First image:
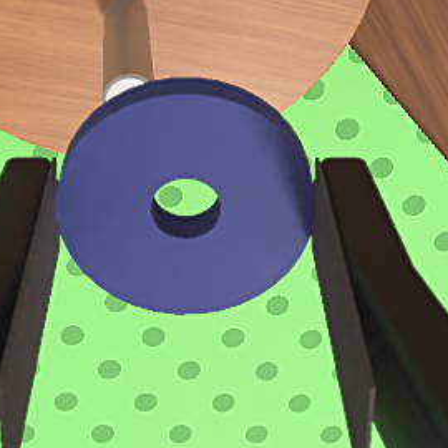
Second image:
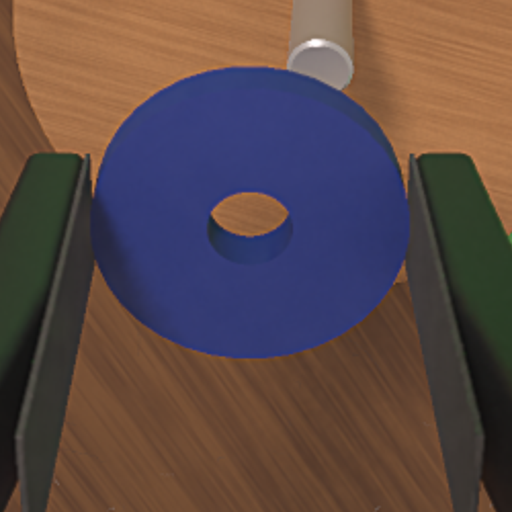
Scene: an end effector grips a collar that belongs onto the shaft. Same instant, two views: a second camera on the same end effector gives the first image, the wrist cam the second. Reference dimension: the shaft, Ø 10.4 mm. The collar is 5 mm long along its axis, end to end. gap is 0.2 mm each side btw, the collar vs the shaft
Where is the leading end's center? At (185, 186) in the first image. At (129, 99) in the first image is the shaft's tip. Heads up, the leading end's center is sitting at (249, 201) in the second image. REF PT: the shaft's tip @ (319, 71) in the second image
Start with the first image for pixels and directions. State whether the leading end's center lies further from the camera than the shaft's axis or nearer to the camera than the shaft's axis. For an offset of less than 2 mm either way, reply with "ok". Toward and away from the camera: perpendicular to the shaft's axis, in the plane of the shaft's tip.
ok
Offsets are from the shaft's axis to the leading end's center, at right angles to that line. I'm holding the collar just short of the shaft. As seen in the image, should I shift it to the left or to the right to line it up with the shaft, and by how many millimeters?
To the left, 8 mm
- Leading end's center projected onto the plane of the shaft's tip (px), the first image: (172, 92)
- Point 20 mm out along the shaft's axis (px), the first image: (132, 163)
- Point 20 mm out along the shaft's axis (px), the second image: (316, 154)
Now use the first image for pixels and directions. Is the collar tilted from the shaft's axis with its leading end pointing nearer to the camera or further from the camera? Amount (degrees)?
Nearer, 1 degree
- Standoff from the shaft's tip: 28 mm
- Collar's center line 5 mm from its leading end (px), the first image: (185, 208)
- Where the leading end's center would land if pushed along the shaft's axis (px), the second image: (266, 75)
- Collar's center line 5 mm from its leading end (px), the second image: (249, 228)
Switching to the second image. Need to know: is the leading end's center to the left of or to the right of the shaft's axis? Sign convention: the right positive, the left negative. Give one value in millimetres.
-8
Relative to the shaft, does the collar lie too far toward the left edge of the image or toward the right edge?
It lies too far toward the left edge.
